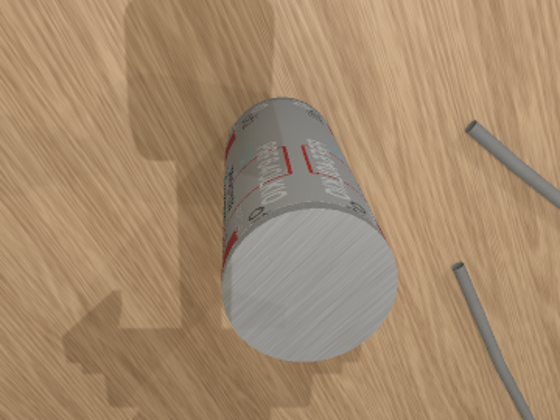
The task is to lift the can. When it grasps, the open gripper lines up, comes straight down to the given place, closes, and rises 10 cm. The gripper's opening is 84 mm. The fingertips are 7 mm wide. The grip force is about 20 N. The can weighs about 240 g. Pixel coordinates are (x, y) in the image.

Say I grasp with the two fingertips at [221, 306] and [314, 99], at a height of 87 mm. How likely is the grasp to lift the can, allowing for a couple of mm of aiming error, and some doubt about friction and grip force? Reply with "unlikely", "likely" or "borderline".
borderline
